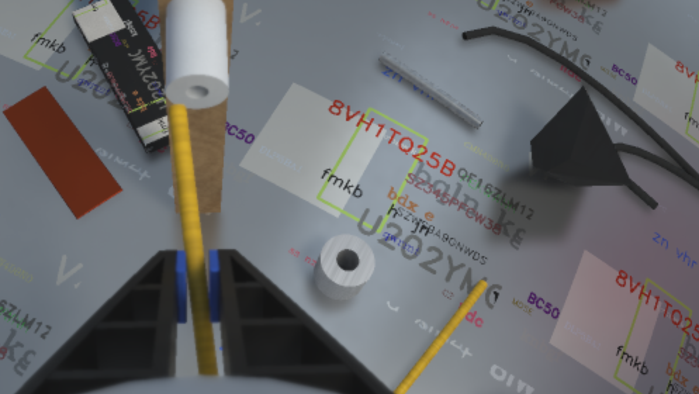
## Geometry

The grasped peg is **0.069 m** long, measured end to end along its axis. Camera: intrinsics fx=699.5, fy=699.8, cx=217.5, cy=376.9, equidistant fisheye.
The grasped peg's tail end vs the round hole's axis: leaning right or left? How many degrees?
6 degrees right

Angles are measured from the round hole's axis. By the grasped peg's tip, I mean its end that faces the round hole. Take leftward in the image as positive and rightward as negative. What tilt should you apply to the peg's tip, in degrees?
-6°

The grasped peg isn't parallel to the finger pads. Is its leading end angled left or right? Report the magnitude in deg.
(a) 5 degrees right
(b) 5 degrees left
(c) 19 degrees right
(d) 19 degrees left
b

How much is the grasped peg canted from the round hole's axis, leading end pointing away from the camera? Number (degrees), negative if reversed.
-6

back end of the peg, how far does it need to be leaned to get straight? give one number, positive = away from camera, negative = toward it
-6°

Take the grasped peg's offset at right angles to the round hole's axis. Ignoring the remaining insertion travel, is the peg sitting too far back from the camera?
Yes.

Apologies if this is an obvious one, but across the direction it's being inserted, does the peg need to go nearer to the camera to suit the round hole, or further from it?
nearer

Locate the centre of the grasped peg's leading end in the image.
(177, 107)

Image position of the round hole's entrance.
(197, 92)

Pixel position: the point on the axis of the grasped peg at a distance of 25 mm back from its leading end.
(187, 198)

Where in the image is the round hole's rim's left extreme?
(185, 92)

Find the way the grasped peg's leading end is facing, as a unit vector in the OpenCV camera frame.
[-0.12, -0.99, 0.08]

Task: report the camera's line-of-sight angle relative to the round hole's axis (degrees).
56

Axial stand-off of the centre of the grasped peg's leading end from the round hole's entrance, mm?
3.3 mm

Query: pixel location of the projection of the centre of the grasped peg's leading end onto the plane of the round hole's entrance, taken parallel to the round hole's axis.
(177, 96)

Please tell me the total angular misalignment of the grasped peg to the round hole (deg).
8
